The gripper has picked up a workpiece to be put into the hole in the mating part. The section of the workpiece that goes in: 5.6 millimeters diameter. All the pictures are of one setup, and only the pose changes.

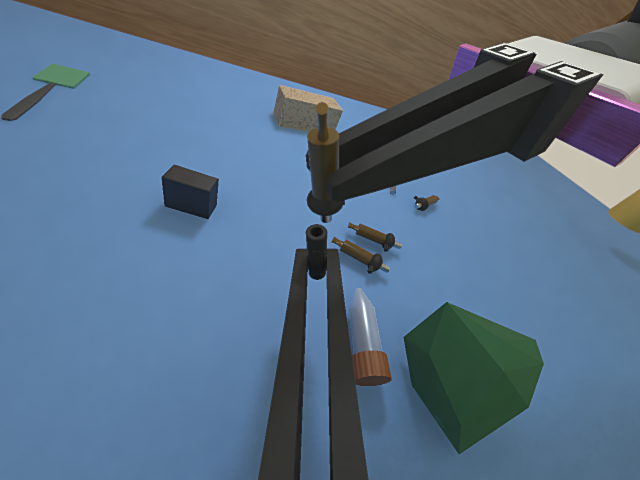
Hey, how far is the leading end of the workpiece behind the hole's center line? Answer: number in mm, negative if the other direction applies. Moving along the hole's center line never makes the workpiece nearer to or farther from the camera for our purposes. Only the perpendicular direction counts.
2.3
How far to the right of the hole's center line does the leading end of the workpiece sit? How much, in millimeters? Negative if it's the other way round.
4.6

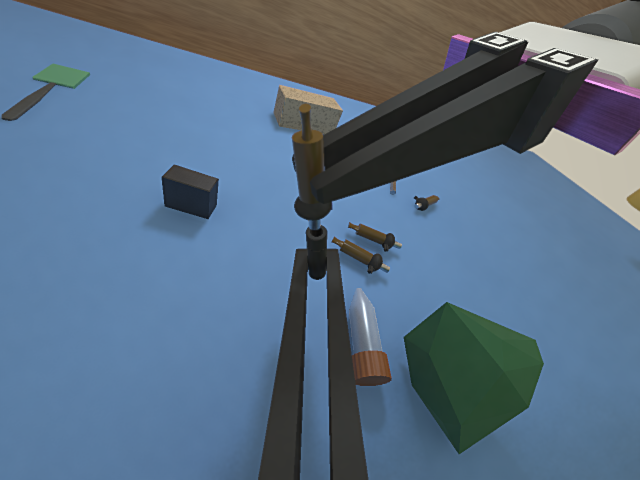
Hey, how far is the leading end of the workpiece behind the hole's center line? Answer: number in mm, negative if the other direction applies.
-1.2
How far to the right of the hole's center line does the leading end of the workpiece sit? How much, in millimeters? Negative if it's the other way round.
-0.8
